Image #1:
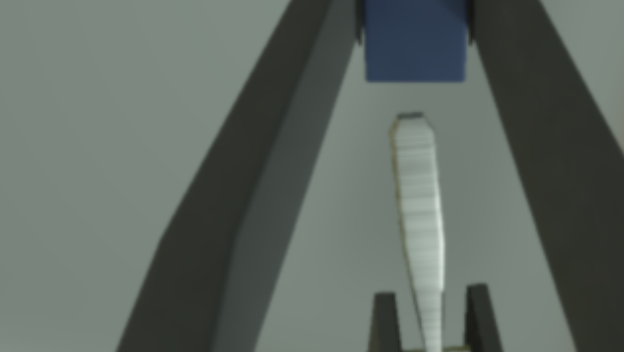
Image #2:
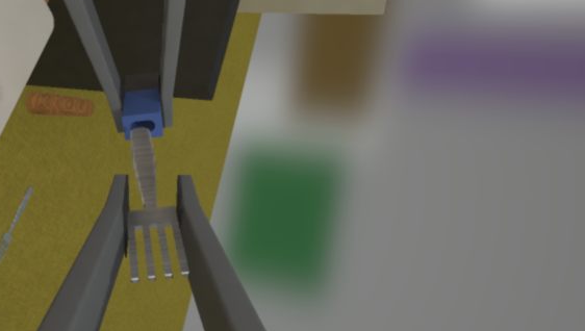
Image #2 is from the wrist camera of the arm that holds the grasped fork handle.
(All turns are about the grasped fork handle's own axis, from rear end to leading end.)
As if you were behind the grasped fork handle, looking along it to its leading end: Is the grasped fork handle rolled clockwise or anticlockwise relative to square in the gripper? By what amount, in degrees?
anticlockwise, 5°
